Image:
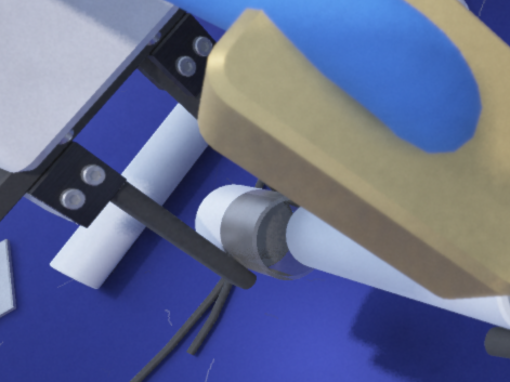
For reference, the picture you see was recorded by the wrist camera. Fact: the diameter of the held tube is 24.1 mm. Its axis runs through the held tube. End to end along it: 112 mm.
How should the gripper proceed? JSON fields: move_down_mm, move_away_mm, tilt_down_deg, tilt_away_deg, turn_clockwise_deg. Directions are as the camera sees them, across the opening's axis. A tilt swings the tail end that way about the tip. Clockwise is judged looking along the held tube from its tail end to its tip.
{"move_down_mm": 3.6, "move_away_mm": -8.2, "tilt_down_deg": 1, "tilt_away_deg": 11, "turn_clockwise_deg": 0}
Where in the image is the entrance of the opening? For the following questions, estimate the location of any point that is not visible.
(292, 238)
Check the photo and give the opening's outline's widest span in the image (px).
77 px
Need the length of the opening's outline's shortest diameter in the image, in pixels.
68 px
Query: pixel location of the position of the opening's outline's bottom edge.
(282, 275)
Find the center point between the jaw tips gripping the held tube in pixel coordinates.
(503, 274)
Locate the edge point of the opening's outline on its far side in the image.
(324, 245)
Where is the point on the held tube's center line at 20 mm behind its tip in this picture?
(345, 239)
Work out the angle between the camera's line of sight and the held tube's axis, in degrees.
25°
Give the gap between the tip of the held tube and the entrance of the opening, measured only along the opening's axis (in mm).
2.7 mm
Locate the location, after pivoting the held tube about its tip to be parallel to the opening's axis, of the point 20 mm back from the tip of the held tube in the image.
(353, 242)
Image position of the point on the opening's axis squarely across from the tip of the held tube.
(297, 239)
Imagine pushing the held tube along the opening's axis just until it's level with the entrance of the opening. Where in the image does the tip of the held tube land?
(314, 233)
